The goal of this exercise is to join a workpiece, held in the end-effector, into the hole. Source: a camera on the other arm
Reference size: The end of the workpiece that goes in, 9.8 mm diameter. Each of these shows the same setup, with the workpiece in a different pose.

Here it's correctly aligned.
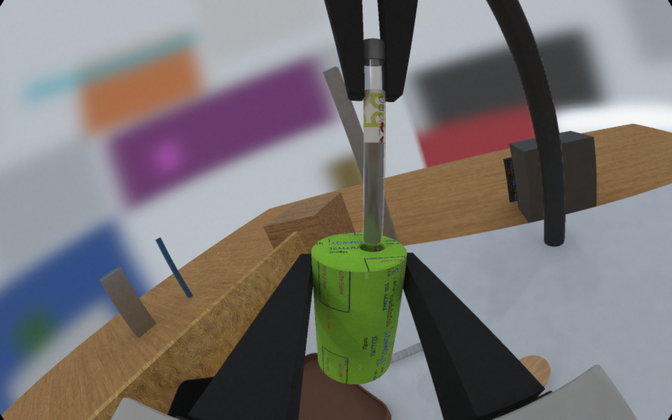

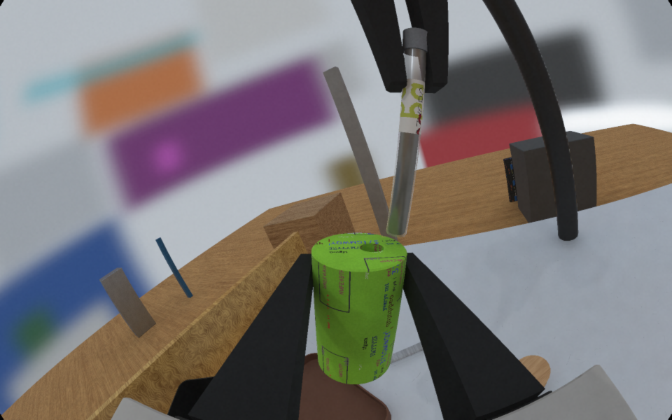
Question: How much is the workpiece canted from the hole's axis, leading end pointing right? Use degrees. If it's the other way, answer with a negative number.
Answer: -5.3
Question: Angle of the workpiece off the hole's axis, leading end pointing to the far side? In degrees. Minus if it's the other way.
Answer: 2.8
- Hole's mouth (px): (371, 246)
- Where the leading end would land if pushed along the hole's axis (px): (394, 246)
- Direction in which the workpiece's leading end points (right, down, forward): [-0.07, 0.95, 0.30]
